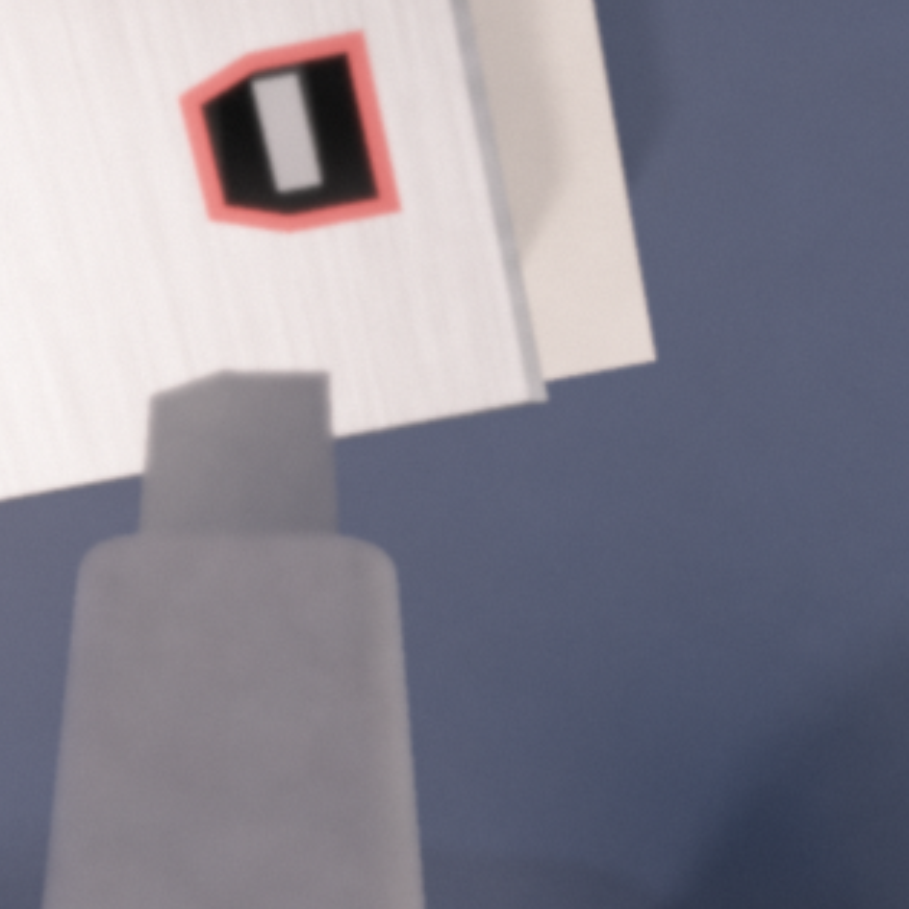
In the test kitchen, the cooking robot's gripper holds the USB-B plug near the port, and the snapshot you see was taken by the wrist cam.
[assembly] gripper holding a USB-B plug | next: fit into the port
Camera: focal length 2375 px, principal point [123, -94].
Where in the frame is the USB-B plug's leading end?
[240, 449]

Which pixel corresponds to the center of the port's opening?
[287, 140]

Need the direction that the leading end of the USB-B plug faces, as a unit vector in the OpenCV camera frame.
[0.05, -0.38, 0.92]

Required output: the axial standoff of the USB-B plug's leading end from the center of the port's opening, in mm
26

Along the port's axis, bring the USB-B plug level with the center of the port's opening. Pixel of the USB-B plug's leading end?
[226, 154]

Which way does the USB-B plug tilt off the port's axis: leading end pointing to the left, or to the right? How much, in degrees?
2° right

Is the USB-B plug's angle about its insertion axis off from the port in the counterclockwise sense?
No.

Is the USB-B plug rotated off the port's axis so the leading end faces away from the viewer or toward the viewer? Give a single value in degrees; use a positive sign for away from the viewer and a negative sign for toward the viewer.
-1

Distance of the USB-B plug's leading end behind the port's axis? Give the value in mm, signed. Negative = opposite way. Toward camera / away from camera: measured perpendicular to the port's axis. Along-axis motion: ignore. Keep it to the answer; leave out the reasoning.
1

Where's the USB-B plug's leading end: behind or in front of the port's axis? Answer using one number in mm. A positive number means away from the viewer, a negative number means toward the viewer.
1
